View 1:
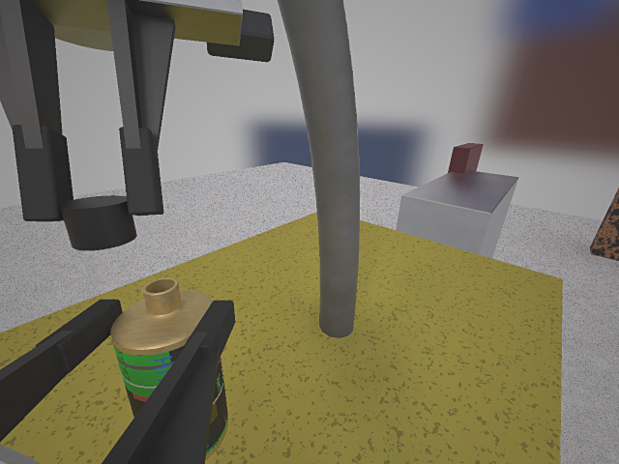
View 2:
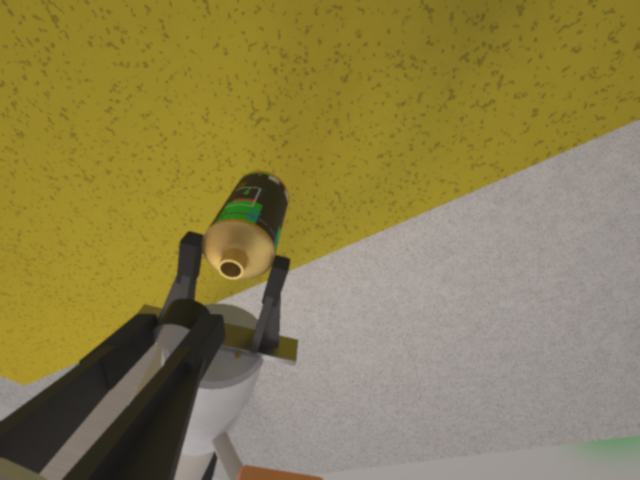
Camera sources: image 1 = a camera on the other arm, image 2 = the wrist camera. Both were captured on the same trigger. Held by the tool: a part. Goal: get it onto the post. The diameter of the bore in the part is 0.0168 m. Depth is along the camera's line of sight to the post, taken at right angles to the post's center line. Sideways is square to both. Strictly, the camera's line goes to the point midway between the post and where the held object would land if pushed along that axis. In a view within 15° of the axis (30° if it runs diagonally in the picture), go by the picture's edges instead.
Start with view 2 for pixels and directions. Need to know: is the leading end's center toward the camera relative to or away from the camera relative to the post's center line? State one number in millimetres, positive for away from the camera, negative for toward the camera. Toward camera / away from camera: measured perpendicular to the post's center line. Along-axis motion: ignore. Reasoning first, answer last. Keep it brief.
View 2: leading end at [189, 312], post at [230, 269]
View 1: leading end at [106, 240], post at [160, 285]
Let g be the gap along the axis, d the offset away from view 2's camera, and s the offset to the right in view 2
s ≈ -9.7 mm
In view 2 it looks 27.3 mm out along the axis: 0.7 g + 0.72 d + 0.03 s = 27.3
In view 1 it looks 22.6 mm out along the axis: 0.89 g - 0.34 d - 0.31 s = 22.6
Solving: g = 26.7 mm, d = 12.3 mm
=> 12.3

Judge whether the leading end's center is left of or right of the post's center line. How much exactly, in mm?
9.7 mm left
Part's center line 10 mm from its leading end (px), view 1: [100, 216]
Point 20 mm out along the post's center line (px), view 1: [153, 246]
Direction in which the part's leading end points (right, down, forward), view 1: [-0.01, 0.94, 0.34]
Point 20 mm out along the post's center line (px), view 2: [219, 295]
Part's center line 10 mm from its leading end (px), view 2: [181, 328]
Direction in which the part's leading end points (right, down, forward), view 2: [0.02, -0.57, 0.82]
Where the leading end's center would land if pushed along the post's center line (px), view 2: [208, 277]
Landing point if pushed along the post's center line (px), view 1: [120, 297]
